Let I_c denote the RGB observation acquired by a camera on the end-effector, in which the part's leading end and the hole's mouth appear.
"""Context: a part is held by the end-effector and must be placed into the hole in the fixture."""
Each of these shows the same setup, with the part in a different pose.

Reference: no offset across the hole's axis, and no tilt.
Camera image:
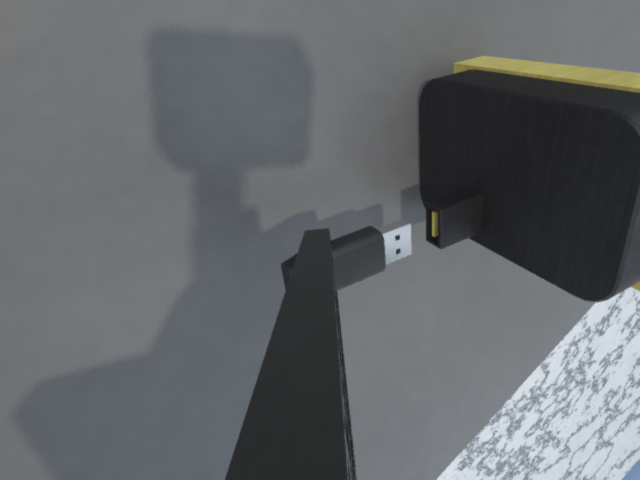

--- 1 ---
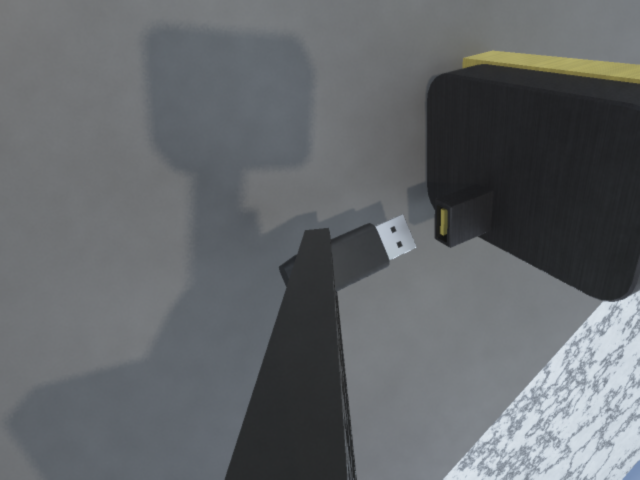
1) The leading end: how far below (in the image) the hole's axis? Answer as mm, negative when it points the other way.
-2
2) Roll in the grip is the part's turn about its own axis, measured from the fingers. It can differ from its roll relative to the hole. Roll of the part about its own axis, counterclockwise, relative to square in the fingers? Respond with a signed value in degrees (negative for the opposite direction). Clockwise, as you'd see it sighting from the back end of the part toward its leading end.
+31
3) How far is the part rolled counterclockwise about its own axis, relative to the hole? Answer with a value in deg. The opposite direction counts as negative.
+31
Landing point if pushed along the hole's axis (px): (434,220)

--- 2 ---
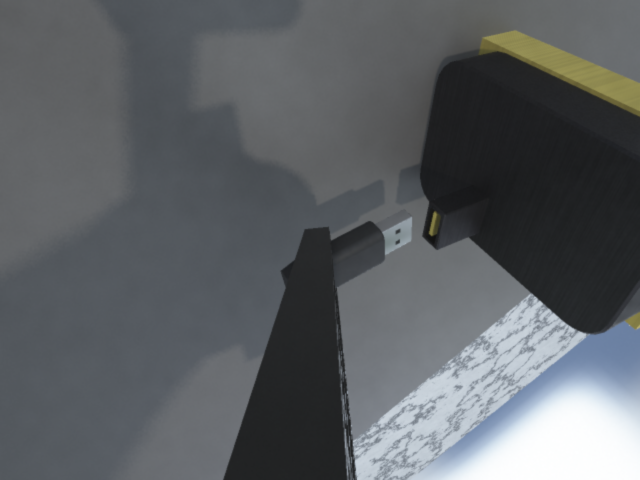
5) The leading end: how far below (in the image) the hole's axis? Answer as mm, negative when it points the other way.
-3
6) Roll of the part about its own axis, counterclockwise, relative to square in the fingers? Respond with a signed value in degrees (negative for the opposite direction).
-17
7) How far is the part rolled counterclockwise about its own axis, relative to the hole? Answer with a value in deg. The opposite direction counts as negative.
-2
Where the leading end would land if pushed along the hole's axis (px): (424,218)

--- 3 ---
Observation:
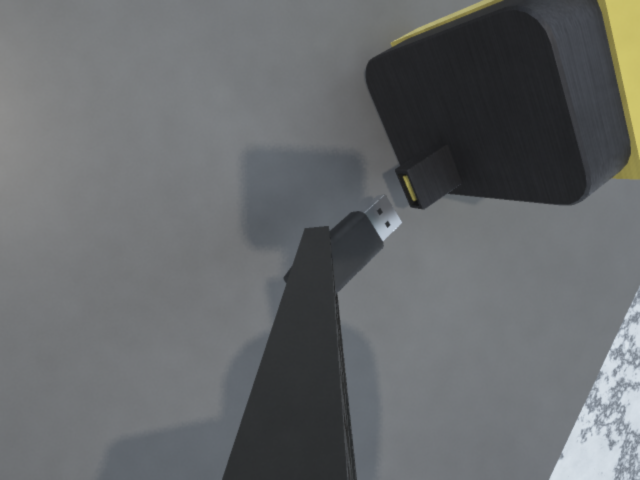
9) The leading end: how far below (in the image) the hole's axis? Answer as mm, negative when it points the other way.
+2
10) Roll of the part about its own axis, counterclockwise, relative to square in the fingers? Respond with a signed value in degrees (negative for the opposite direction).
+24
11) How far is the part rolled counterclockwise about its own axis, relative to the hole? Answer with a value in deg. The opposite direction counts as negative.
+6
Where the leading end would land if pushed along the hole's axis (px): (411,194)
